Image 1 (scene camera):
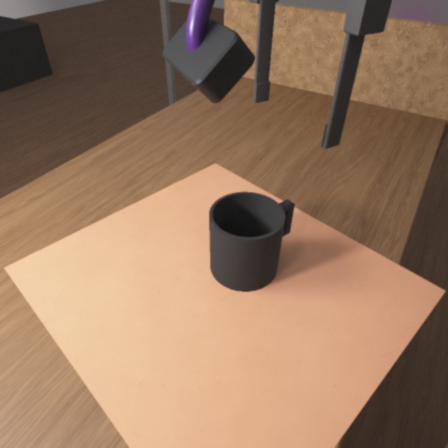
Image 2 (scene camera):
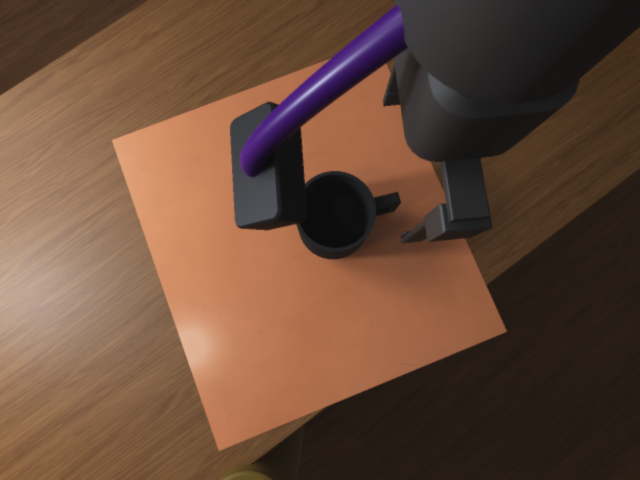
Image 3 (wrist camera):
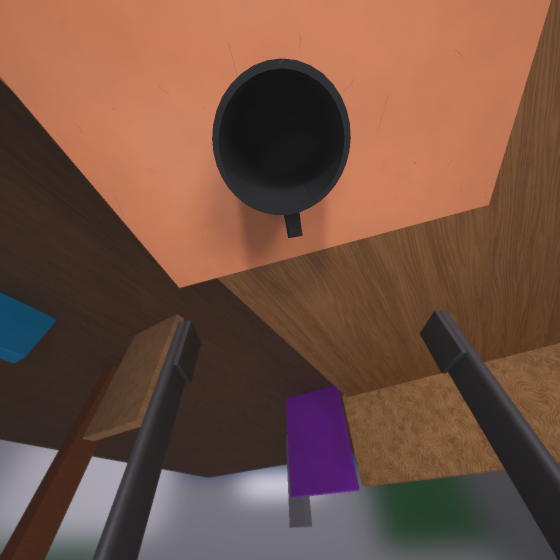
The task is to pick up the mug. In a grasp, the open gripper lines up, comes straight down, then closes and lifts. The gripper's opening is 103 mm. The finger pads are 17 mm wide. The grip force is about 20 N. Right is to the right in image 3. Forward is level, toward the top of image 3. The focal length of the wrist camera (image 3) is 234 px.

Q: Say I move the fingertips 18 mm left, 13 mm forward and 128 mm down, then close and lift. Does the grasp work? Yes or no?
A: Yes
